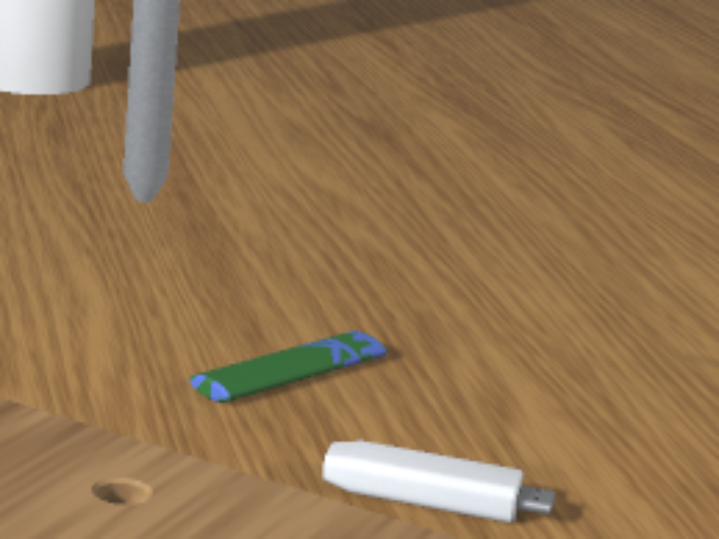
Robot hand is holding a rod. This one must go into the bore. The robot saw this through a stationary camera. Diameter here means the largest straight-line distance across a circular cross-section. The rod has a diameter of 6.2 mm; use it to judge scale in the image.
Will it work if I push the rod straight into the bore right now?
Yes. It's lined up and straight, so slide it straight in.

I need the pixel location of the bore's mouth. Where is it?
(122, 491)

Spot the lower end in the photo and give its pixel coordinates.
(144, 199)

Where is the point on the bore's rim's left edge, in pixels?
(95, 489)

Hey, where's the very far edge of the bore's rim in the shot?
(123, 479)

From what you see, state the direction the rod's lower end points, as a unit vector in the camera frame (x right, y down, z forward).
[-0.04, 0.96, 0.26]

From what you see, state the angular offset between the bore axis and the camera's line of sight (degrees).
65

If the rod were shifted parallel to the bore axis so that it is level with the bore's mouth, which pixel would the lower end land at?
(125, 490)

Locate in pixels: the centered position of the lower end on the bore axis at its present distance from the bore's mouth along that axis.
(140, 200)

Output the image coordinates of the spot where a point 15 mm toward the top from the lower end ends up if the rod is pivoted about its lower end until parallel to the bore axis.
(150, 94)
